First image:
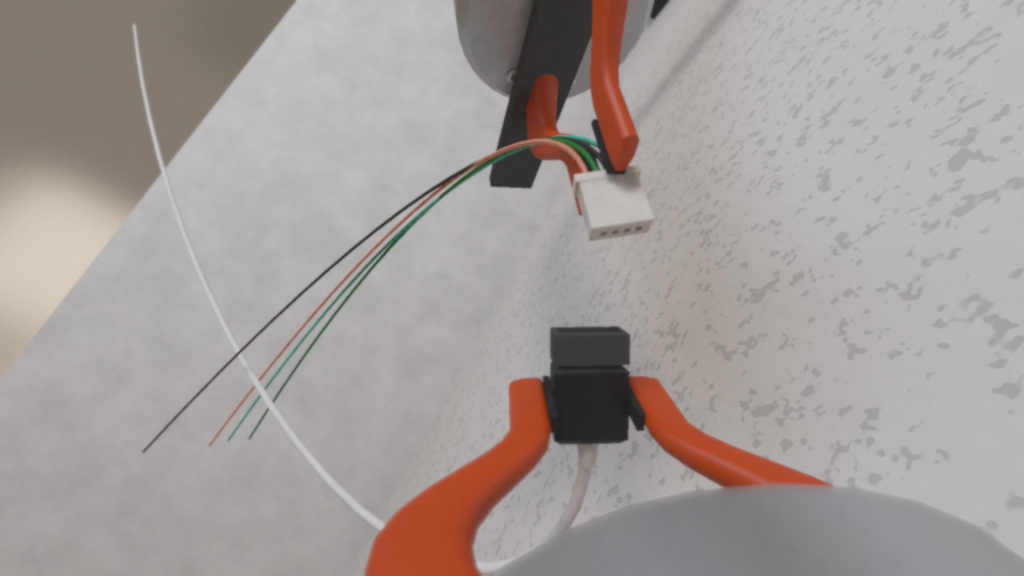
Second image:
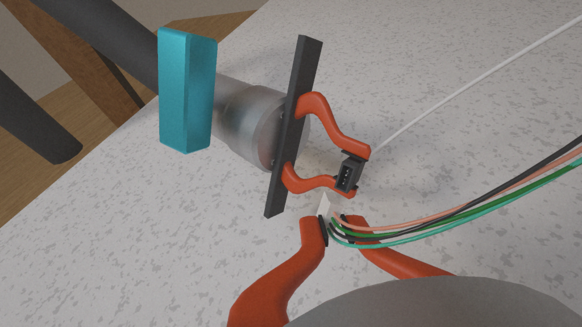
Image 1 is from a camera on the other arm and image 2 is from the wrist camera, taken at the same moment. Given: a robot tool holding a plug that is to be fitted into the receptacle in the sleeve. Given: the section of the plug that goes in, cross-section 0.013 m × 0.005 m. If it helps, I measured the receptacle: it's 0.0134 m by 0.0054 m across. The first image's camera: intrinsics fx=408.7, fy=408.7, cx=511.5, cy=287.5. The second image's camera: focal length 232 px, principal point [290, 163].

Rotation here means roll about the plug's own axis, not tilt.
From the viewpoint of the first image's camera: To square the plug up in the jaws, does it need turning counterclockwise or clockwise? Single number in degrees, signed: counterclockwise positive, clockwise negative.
-16
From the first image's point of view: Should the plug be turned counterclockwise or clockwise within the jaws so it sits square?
Clockwise
